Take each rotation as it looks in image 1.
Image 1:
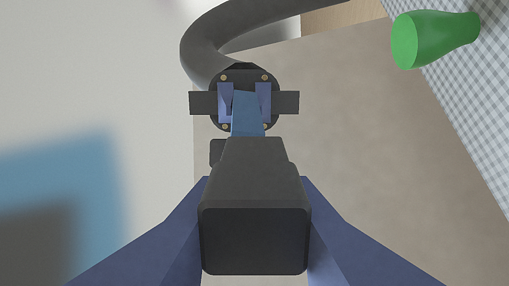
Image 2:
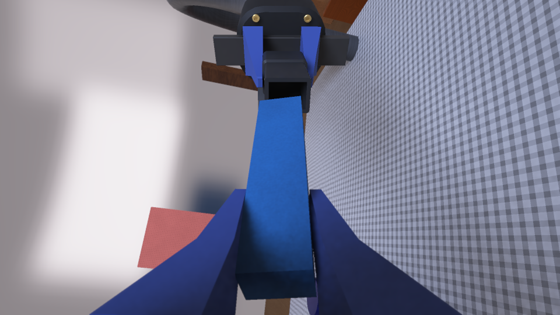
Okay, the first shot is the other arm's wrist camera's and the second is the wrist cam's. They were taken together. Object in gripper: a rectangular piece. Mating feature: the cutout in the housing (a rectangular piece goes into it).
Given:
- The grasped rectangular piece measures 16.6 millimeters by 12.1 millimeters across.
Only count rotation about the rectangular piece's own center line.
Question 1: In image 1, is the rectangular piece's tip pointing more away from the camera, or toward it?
Toward
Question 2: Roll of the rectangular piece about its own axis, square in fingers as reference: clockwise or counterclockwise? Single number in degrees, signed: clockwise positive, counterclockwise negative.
+8.4
